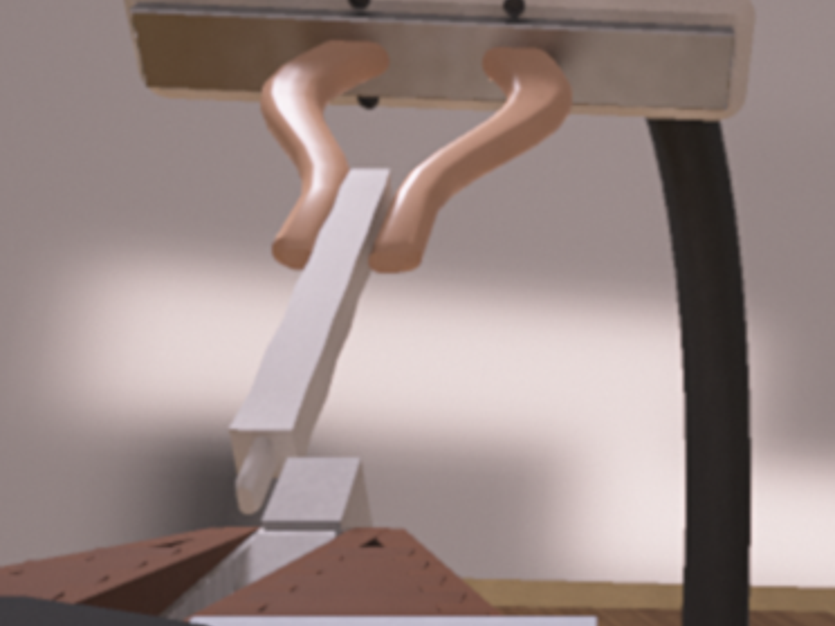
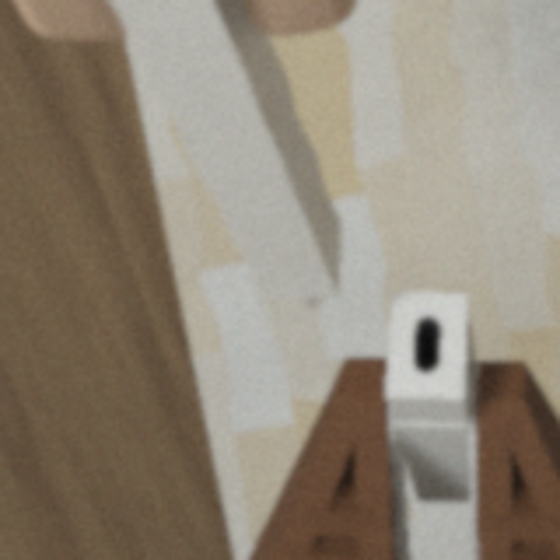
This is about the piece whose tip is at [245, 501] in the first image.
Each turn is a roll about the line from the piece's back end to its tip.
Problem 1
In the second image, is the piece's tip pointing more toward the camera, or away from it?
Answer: away

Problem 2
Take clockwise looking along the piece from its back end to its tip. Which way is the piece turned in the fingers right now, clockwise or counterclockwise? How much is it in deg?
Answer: 0°
